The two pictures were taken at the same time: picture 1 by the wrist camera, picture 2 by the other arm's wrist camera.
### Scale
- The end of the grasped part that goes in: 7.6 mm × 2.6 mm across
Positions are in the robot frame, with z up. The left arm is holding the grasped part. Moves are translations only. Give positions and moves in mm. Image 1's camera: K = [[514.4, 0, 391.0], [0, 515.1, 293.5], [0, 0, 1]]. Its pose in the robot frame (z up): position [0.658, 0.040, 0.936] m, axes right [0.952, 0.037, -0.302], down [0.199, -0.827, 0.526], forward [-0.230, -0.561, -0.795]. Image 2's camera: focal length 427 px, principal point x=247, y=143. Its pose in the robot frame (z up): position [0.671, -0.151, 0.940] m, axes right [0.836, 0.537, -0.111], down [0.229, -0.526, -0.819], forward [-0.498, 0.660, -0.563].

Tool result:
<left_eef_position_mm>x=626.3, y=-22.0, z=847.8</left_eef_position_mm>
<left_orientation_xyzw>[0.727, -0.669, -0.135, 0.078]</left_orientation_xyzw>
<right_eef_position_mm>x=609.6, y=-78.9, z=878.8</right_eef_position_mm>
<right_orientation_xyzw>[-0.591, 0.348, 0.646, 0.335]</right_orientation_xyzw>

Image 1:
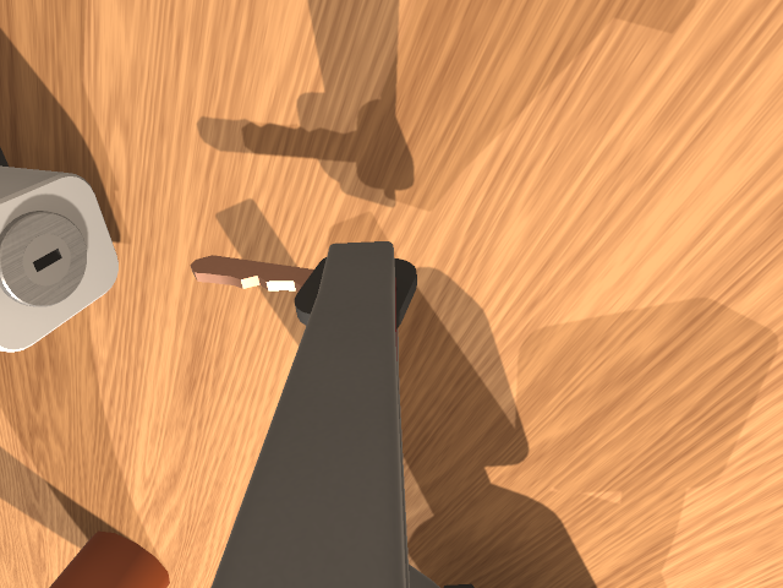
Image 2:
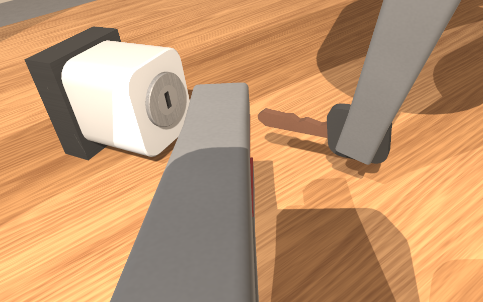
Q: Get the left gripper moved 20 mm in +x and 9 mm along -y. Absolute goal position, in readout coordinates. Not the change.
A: x=646.3, y=-31.0, z=847.8
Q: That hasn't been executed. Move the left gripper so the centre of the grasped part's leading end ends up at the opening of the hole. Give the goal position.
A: x=581.8, y=-28.6, z=849.6
